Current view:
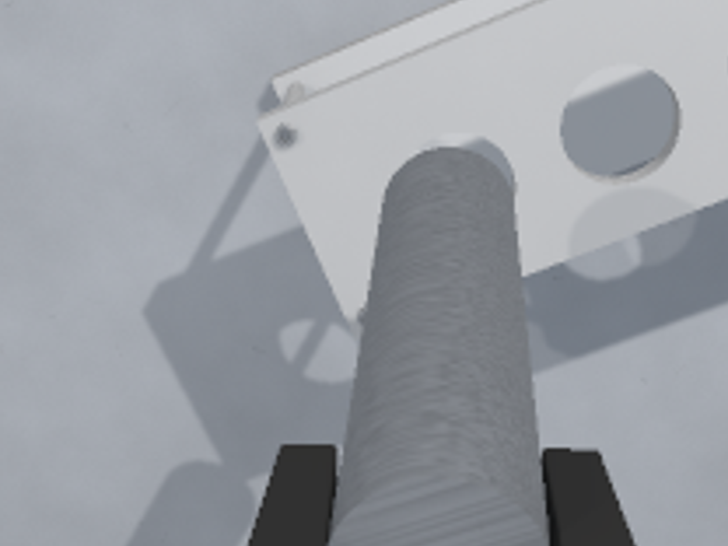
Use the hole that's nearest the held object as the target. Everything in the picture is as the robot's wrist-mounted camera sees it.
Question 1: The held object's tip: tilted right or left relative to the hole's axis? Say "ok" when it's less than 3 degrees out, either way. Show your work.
Tip at x=448, y=211
50 mm back along its center line: x=445, y=308
If it were straight, that would be at x=464, y=290
The difference has a component of 22.6 px left
At about 5.41 px/mm, that's 22.6 / 5.41 = 4.2 mm
Its rear end leans asin(4.2 / 50) = 5° that way, so its tip points right
Final answer: Right
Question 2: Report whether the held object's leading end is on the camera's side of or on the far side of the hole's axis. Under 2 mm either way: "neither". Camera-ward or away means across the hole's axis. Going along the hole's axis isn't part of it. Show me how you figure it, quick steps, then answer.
Tip at x=448, y=211, hole at x=457, y=191
Gap along the axis ≈ 40.7 mm
Pushed straight in, it lands at x=438, y=163
Its miss has a component of 31.0 px towards the camera
Scale that way ≈ 3.87 px/mm
Offset = 31.0 / 3.87 = 8.0 mm
Final answer: Camera's side
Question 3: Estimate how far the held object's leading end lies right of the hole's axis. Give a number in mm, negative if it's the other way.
-3.1
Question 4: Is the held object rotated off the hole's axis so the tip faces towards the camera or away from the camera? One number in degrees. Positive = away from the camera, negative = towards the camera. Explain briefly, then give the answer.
If it were straight, the held object would be seen about 17° from end-on
It's seen about 21° from end-on
Its rear end leans 21 - 17 = 4° away from the camera, so its tip points towards the camera
Final answer: -4
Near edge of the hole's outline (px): x=444, y=134
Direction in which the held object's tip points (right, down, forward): [0.06, -0.50, 0.87]
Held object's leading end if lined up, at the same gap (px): x=469, y=241
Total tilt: 6 degrees
